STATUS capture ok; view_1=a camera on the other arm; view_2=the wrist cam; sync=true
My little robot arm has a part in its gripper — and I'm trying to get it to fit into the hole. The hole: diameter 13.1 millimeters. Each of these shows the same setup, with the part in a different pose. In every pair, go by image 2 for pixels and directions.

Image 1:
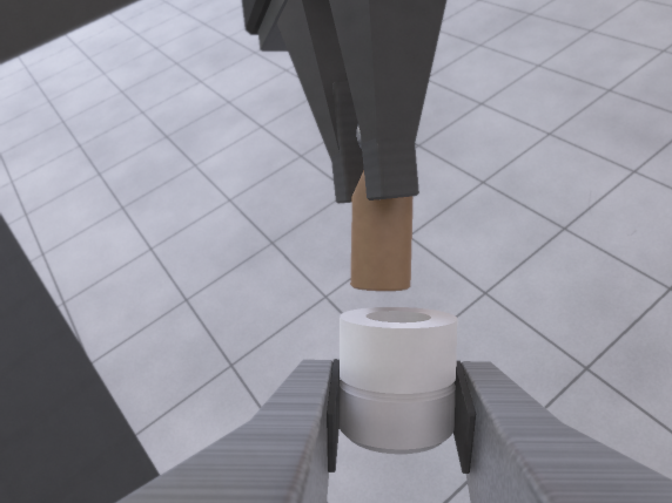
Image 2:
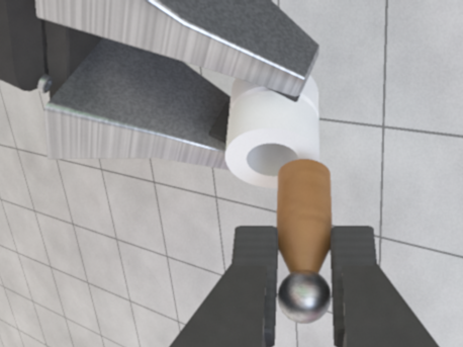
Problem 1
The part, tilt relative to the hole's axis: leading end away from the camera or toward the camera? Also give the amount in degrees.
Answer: 1° toward

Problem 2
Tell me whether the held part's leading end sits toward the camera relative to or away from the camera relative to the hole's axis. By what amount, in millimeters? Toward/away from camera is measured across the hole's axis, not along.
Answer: 1.1 mm toward

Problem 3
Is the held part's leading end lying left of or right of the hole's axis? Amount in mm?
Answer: 7.8 mm right

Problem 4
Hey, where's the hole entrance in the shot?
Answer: (272, 160)

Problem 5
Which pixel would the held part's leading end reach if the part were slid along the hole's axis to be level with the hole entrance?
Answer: (304, 158)

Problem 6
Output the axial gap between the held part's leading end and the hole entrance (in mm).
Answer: 4.9

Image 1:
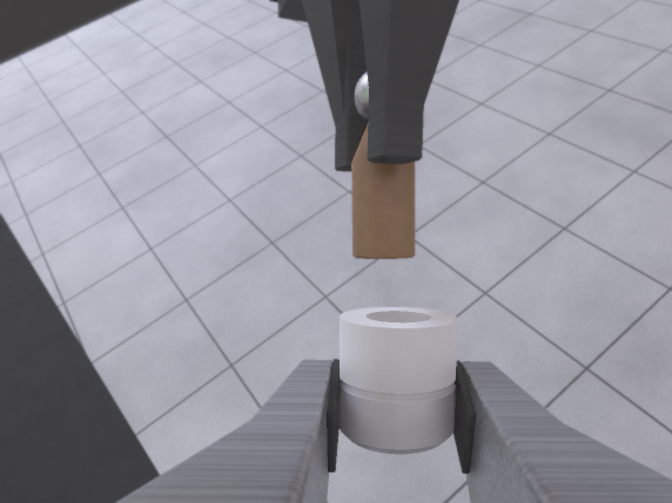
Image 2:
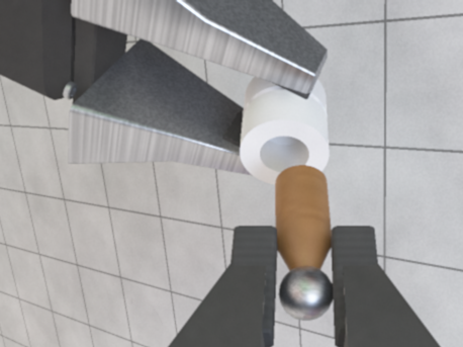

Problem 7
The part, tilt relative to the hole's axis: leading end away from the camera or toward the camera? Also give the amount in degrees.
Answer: 1° away

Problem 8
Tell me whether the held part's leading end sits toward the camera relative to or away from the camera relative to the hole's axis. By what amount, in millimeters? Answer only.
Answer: 1.7 mm toward

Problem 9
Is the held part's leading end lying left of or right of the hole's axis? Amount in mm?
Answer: 4.2 mm right

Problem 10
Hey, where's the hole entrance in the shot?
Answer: (284, 154)

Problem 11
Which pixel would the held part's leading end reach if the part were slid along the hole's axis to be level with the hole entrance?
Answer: (300, 150)

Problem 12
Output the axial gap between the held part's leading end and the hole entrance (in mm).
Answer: 11.6

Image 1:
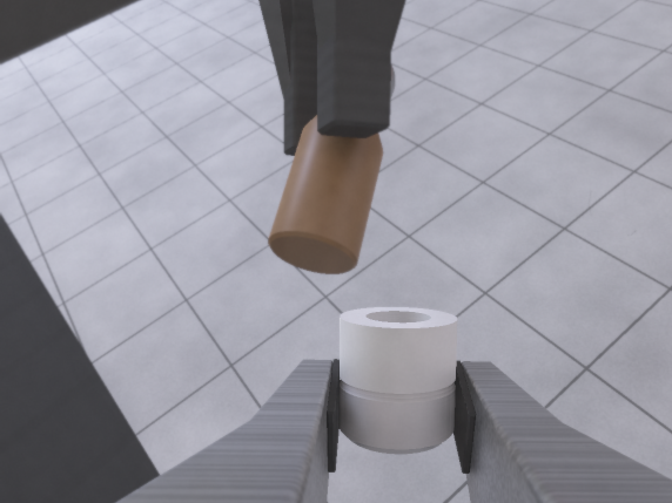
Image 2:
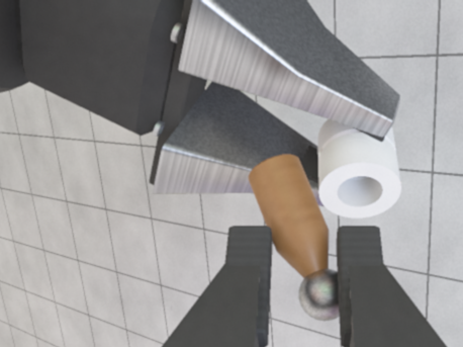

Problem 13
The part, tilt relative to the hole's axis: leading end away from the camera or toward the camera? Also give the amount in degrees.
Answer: 22° toward

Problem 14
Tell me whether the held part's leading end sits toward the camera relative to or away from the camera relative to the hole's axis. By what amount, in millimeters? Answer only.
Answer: 24.5 mm toward

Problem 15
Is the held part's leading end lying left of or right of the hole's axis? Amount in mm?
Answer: 22.3 mm left

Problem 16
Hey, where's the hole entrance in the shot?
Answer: (359, 191)

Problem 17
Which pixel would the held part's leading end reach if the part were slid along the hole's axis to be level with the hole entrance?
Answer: (274, 128)

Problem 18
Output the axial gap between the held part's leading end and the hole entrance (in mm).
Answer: 13.8

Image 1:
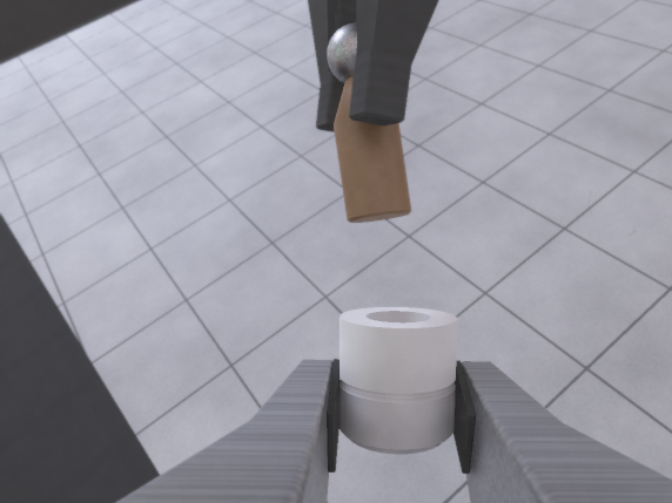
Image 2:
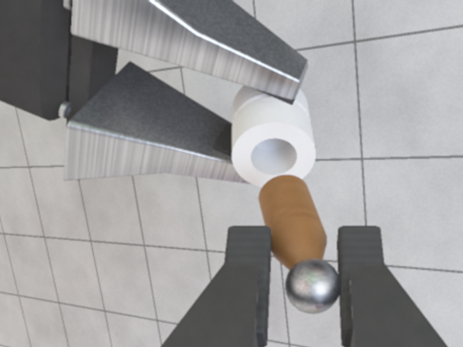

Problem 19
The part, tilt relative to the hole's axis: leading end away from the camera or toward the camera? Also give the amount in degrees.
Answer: 7° away

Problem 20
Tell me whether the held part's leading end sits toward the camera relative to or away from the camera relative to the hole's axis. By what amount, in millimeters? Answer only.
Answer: 3.7 mm toward

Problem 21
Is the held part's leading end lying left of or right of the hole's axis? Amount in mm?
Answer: 1.6 mm right

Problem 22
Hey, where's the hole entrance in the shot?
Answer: (274, 157)

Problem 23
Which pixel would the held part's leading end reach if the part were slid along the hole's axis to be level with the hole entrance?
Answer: (278, 146)

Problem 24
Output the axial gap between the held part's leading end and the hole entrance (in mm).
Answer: 19.6

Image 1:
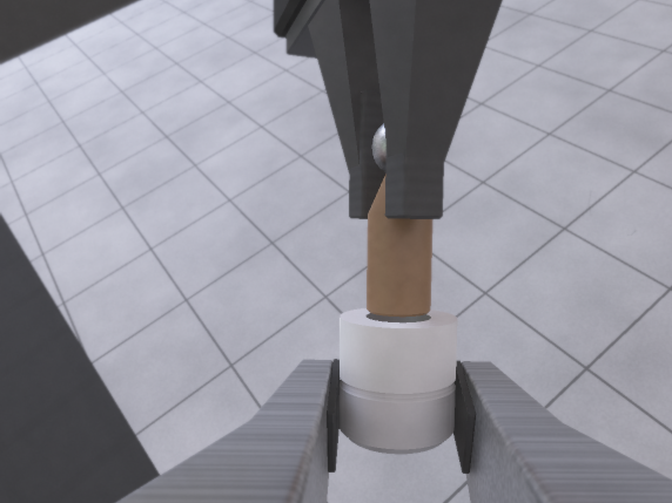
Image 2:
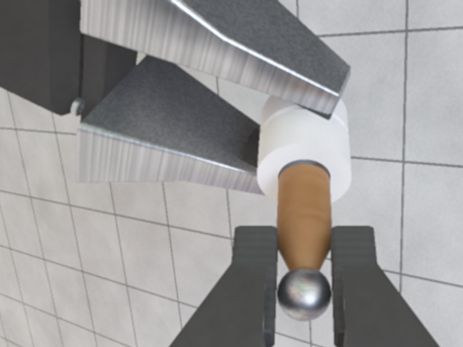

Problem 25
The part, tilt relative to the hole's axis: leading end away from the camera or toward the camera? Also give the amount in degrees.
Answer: 0°

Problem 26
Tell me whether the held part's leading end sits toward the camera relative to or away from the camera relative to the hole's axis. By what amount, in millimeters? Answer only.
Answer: 0.0 mm

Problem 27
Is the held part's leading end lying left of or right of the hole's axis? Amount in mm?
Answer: 0.0 mm

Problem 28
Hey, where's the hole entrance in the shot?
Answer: (304, 178)

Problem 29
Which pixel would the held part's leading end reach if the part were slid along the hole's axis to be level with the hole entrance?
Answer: (304, 178)

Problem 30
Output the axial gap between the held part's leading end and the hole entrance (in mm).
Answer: 1.0

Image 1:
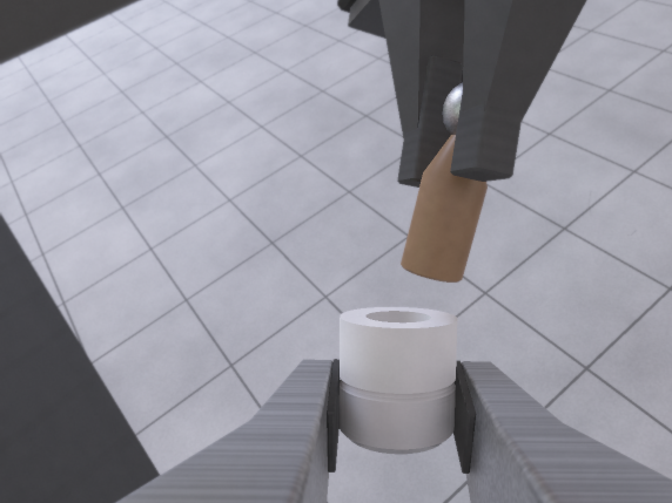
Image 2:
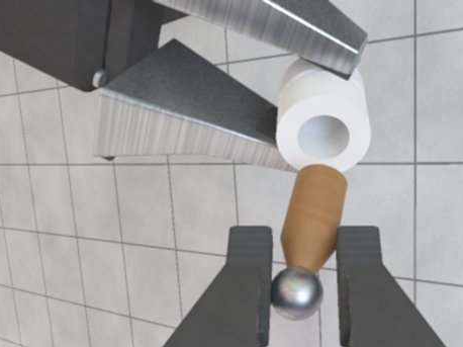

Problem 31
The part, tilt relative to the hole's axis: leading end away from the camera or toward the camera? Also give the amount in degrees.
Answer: 9° toward

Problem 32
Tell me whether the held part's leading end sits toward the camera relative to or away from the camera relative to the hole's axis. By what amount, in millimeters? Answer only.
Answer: 6.8 mm away

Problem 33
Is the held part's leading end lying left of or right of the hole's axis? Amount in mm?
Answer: 0.8 mm left

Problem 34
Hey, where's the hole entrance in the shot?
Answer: (323, 138)

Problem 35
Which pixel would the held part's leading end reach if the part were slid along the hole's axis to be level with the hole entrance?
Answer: (321, 160)

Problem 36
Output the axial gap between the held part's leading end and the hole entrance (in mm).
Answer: 8.6
